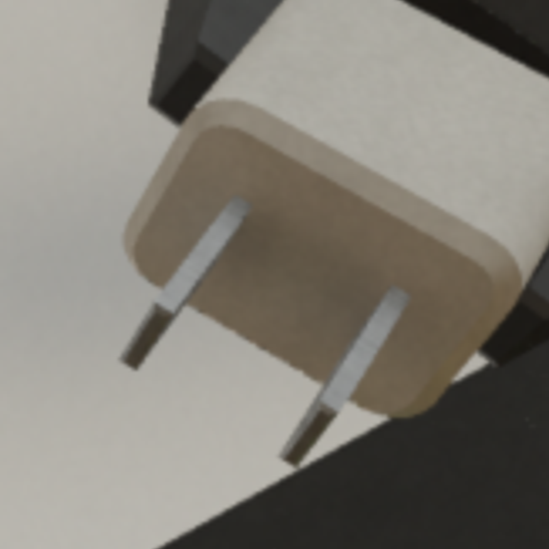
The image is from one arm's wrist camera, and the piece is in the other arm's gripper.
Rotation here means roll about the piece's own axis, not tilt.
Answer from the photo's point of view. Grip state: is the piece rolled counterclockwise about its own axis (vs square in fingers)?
Yes
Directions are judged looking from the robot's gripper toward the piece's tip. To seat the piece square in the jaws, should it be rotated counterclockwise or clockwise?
Counterclockwise
